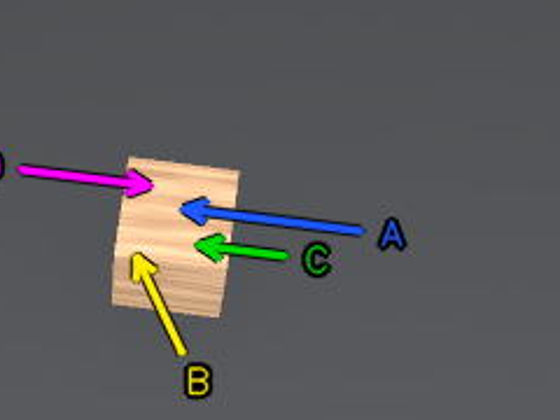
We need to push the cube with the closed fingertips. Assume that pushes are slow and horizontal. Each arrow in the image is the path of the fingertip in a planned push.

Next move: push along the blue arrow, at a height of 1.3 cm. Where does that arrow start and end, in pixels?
From (359, 231) to (185, 209)

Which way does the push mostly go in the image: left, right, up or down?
left

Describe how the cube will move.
It slides, and turns counterclockwise by about 40° (seen from above).
